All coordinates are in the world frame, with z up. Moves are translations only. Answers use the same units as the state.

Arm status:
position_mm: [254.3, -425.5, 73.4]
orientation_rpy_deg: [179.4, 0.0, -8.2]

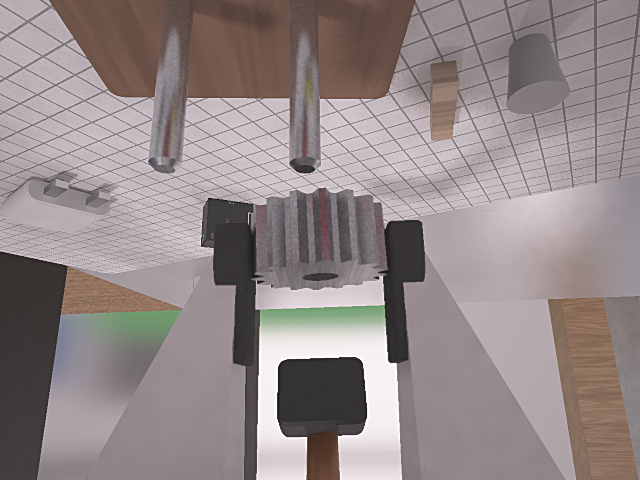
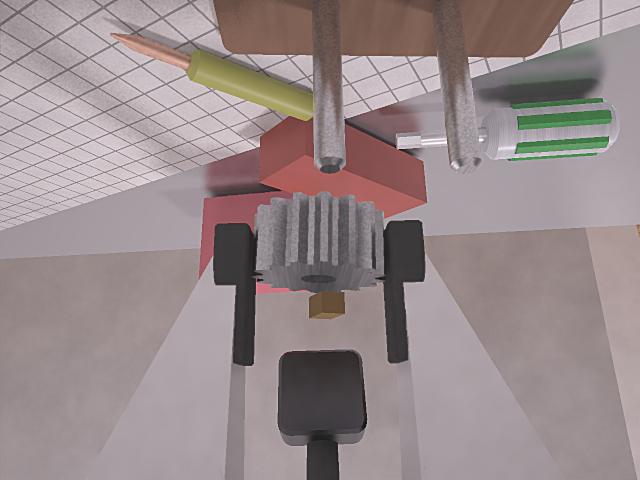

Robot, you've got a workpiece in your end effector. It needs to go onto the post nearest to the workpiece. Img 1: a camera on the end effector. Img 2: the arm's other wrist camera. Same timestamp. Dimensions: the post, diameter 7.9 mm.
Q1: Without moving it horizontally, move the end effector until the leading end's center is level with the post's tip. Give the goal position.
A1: [254.3, -425.5, 61.2]

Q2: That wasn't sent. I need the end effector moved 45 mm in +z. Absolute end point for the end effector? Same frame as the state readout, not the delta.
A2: [254.3, -425.5, 118.4]
